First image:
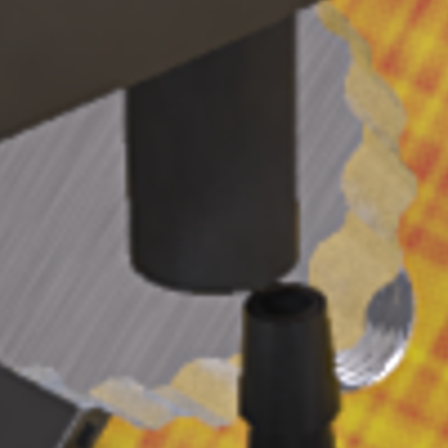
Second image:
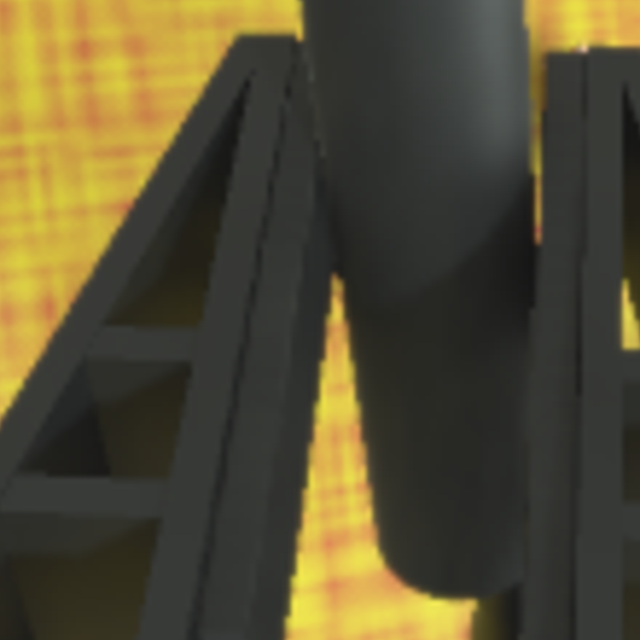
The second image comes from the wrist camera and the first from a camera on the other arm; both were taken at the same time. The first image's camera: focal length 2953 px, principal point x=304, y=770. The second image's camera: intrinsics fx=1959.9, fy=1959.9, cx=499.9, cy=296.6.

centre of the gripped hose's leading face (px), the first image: x=214, y=263
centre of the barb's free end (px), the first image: x=285, y=302
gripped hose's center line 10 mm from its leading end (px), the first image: x=210, y=77
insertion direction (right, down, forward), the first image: [0.03, 0.79, 0.62]
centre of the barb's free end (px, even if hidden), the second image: x=521, y=515
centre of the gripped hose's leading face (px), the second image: x=462, y=533
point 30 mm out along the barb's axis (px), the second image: x=538, y=105
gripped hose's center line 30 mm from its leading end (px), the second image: x=420, y=80
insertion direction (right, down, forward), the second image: [-0.01, 0.65, 0.76]
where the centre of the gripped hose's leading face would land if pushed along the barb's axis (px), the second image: x=462, y=551
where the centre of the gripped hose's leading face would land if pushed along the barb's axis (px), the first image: x=216, y=292
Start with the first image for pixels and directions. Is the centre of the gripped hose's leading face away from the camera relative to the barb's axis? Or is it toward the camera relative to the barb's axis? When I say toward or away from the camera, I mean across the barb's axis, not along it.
away
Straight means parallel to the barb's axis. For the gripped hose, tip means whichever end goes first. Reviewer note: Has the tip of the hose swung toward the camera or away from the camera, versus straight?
The tip has swung 5° toward the camera.
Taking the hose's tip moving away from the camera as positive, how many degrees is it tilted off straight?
-5°
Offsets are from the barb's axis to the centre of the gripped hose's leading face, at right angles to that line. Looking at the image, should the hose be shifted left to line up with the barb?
No
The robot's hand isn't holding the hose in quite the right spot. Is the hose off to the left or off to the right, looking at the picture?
It's off to the left.
